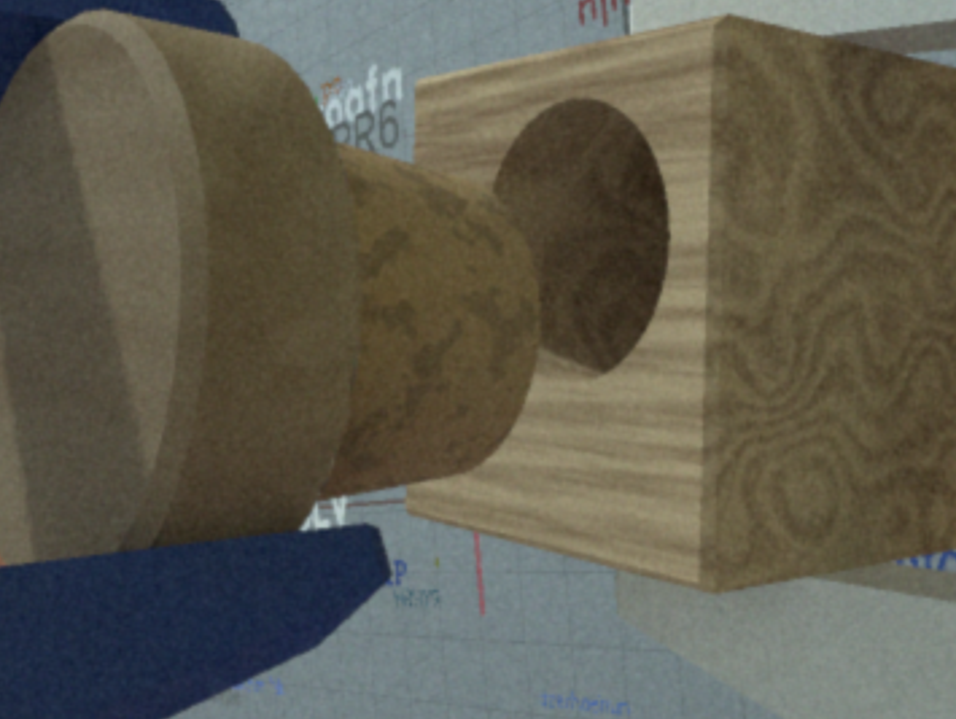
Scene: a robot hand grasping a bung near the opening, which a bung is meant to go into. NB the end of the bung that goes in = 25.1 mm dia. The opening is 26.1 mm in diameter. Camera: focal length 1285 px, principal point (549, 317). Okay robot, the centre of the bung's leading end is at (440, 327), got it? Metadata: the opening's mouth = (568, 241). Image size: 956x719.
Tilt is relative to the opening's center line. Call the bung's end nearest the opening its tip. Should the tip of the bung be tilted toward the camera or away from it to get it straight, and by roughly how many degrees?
Toward the camera, 3°
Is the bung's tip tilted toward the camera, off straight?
No.
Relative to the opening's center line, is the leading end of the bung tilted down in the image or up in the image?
Down
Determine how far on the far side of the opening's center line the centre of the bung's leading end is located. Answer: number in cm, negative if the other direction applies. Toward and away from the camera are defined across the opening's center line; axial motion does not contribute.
-1.15
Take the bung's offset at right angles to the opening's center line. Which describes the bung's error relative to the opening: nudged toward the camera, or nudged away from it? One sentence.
It's nudged toward the camera.
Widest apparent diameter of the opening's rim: 286 px
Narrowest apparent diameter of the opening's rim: 185 px
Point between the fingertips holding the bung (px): (284, 305)
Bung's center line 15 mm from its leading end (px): (259, 318)
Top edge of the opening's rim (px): (574, 98)
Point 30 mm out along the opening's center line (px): (270, 222)
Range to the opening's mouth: 11.8 cm
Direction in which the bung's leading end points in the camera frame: [0.74, 0.04, 0.67]
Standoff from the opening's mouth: 2.19 cm
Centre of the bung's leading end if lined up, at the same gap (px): (362, 228)
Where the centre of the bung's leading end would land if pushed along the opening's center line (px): (653, 328)
